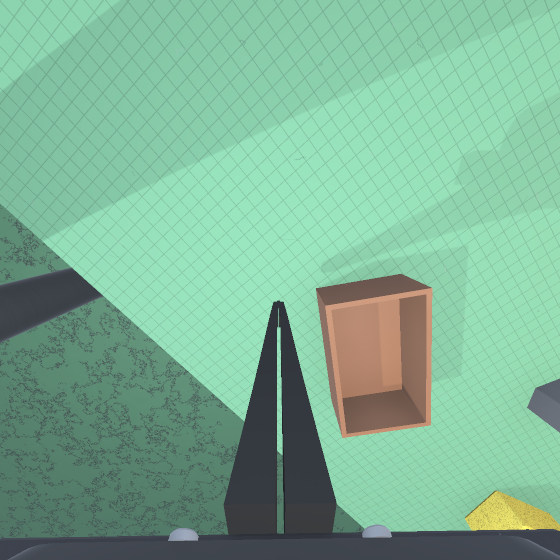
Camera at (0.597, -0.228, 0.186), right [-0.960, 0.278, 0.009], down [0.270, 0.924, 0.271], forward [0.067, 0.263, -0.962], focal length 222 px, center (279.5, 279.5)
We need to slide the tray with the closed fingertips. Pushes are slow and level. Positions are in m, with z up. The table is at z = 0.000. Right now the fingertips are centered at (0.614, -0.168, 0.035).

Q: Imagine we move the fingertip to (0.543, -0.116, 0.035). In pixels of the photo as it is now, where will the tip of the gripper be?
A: (385, 341)

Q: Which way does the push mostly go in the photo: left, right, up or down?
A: right

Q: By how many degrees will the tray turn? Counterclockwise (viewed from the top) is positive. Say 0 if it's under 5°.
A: -26
